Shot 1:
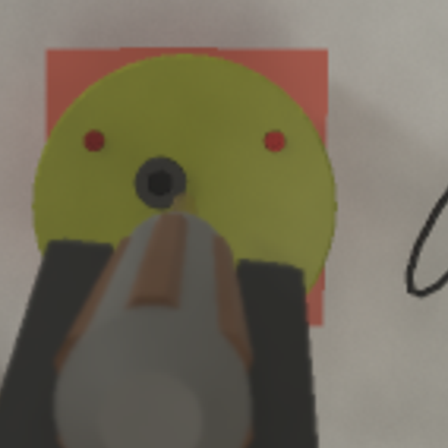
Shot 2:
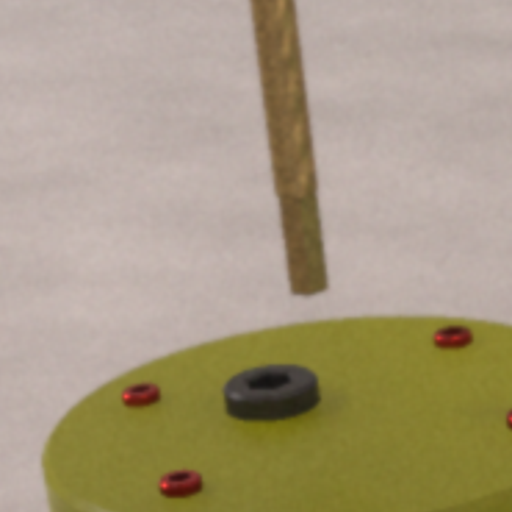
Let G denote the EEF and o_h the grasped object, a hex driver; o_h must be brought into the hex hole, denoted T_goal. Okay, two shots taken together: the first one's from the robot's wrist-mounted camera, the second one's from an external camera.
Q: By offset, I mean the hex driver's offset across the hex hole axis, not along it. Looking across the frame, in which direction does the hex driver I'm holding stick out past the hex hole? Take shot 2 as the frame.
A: To the right.

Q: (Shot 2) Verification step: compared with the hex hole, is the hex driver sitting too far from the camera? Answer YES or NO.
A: NO

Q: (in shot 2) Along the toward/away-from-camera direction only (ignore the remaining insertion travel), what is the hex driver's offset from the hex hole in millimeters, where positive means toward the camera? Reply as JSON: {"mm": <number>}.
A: {"mm": 1.7}

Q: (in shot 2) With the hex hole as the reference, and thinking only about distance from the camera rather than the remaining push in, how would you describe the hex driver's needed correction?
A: Further from the camera
